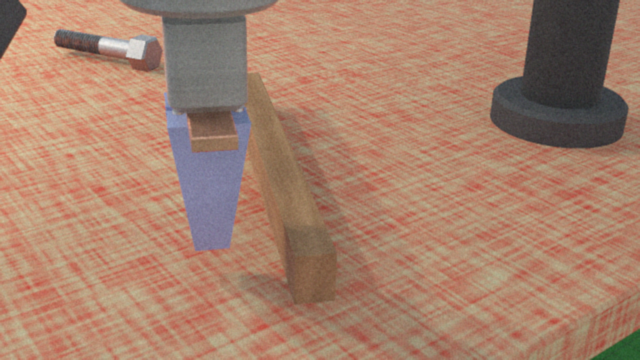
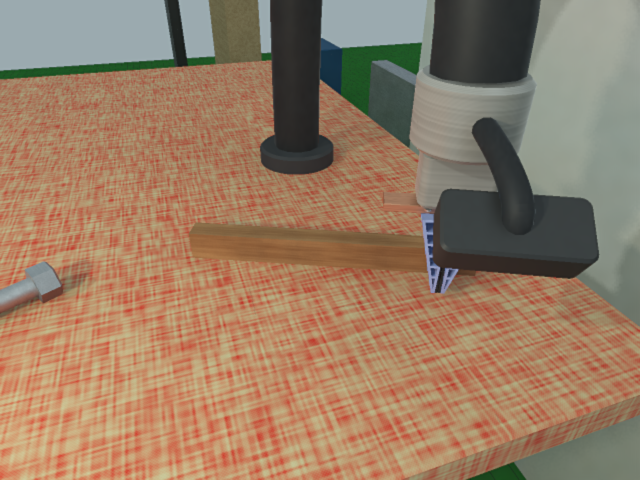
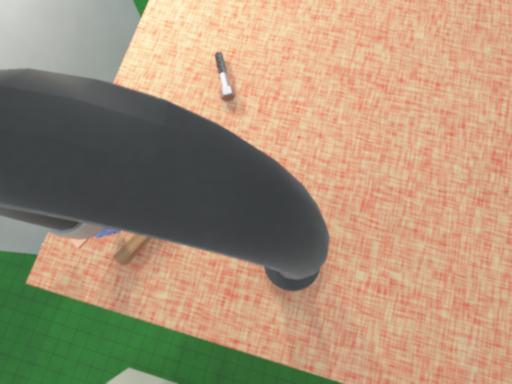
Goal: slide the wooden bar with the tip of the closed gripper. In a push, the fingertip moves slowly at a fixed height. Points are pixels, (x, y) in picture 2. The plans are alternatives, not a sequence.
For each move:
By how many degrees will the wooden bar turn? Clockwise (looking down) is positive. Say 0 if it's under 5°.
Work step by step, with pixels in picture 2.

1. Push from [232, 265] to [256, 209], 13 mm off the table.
Center of mass: [331, 248]
Looking along the push, its line passes 77 mm left of the center of mass.
Pushing on the left turns it clockwise.
Answer: 30

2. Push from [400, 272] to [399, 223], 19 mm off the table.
Center of mass: [331, 248]
Looking along the push, its line passes 57 mm right of the center of mass.
Pushing on the right turns it counterclockwise.
Answer: -24

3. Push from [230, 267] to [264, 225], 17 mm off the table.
Center of mass: [331, 248]
Looking along the push, its line passes 66 mm left of the center of mass.
Pushing on the left turns it clockwise.
Answer: 18

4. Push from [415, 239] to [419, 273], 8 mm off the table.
Center of mass: [331, 248]
Looking along the push, its line passes 72 mm left of the center of mass.
Pushing on the left turns it clockwise.
Answer: 17
